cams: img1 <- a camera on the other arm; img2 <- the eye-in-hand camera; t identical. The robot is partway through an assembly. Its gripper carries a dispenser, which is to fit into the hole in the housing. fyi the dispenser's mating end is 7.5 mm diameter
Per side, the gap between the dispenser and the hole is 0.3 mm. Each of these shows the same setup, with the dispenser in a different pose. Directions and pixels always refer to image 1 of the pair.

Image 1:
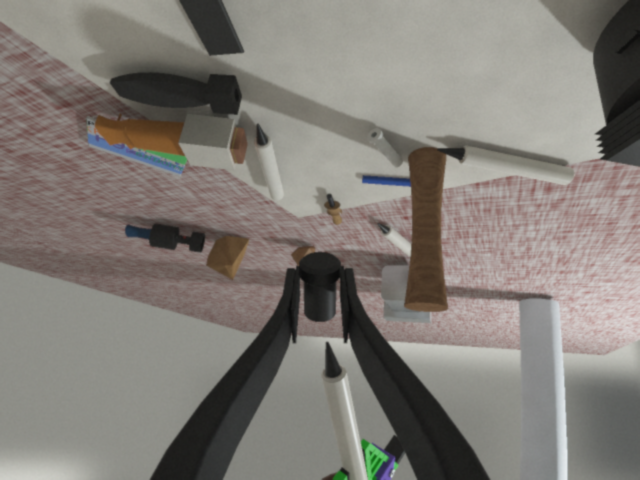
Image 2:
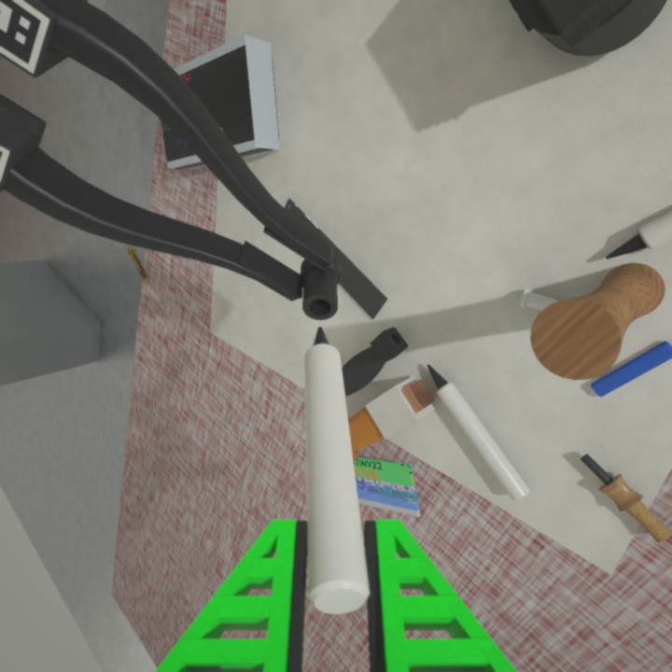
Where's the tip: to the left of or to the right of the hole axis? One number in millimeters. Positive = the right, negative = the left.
3.0

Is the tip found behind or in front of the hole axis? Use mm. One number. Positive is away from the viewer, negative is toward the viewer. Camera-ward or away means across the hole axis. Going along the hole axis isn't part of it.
-2.1

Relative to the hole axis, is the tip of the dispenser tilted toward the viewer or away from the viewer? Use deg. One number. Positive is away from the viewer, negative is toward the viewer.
4.4
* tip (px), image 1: (327, 342)

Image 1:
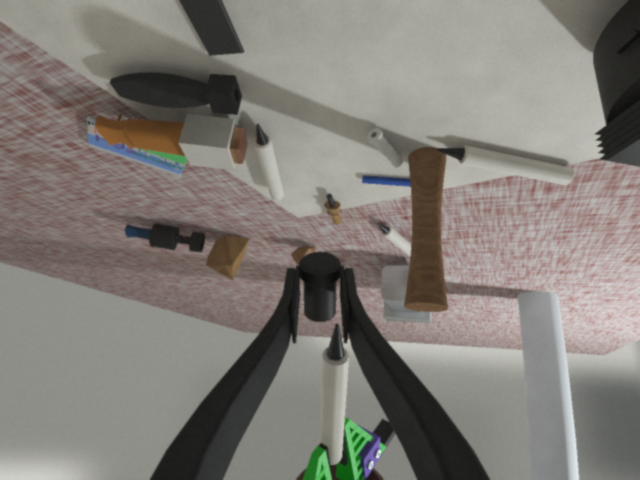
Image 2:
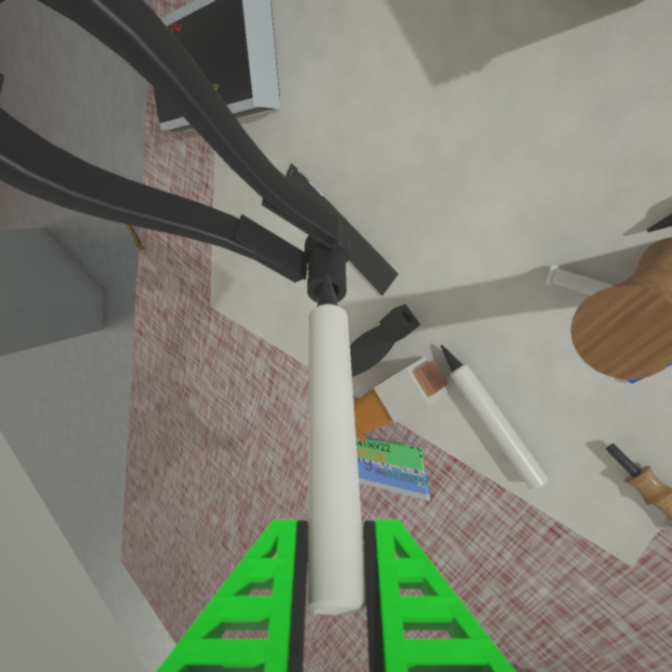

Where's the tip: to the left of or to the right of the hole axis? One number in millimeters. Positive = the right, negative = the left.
6.9

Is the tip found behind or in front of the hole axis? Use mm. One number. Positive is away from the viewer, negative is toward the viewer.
-5.0

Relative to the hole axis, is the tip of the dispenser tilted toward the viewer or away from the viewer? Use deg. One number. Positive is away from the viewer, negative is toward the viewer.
-2.4
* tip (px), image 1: (337, 324)

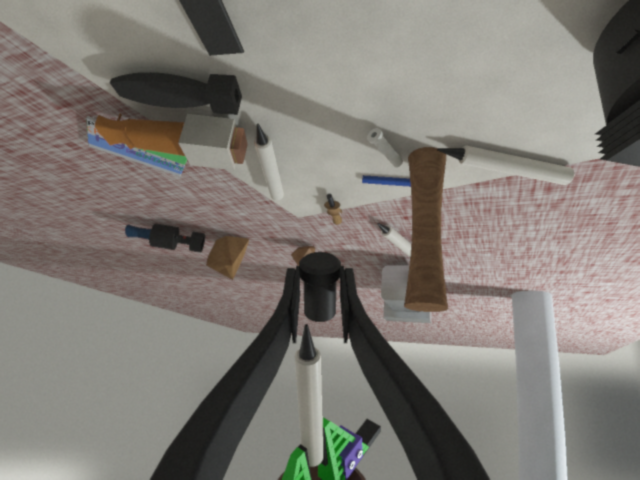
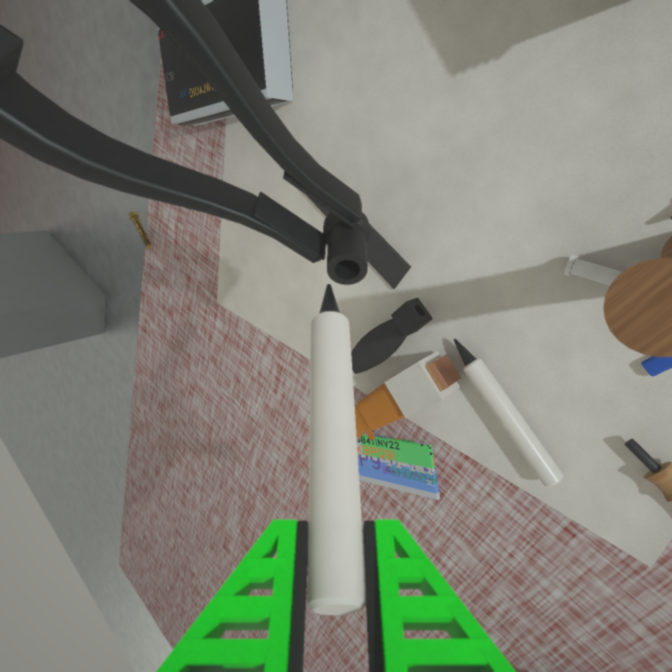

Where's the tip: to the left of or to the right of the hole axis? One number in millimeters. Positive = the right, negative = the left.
-5.6

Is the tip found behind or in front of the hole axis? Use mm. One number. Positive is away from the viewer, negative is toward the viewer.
-2.8

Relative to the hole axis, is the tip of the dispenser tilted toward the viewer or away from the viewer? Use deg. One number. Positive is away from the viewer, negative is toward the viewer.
-1.2
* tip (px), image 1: (306, 325)

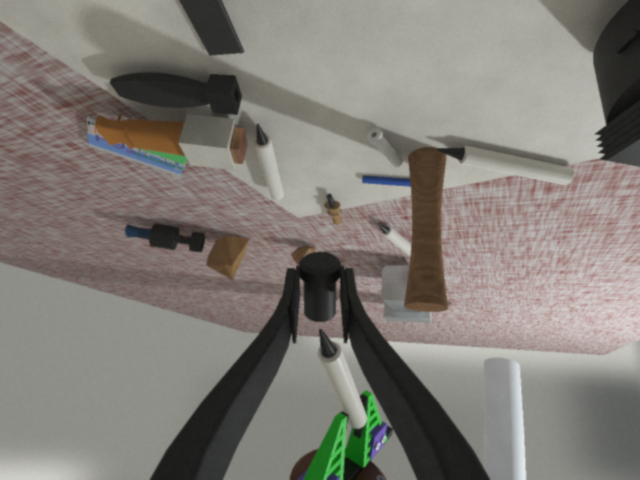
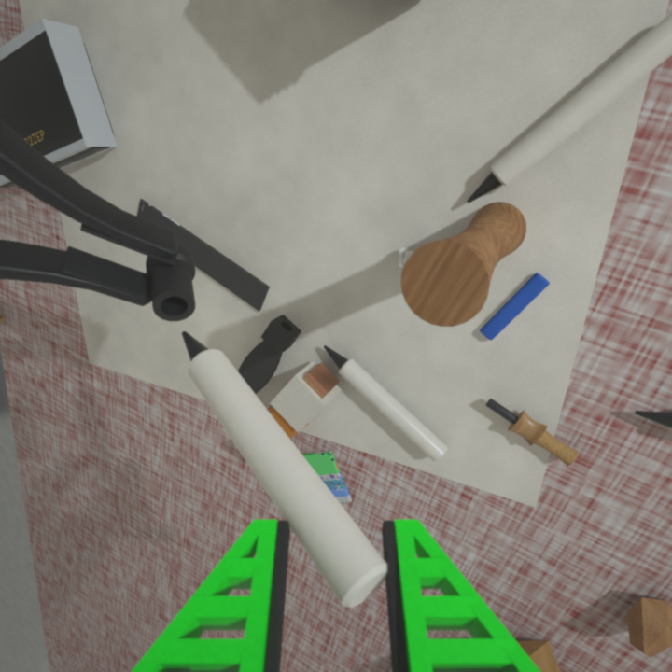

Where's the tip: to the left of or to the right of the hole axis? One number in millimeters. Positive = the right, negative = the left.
0.2

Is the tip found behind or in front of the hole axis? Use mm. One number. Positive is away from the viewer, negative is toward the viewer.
2.2

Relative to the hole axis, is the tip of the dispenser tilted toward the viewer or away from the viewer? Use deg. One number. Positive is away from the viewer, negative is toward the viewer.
-13.5
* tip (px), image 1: (320, 330)
